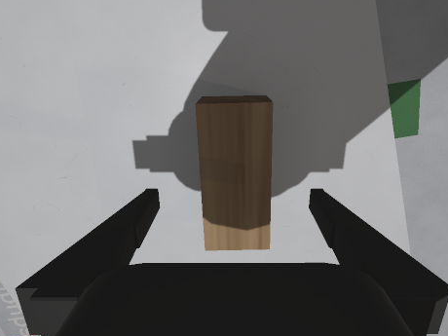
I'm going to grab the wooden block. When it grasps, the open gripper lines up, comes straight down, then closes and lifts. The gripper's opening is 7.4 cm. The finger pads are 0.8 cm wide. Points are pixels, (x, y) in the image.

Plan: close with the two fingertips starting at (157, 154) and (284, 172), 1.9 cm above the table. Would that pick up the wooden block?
Yes
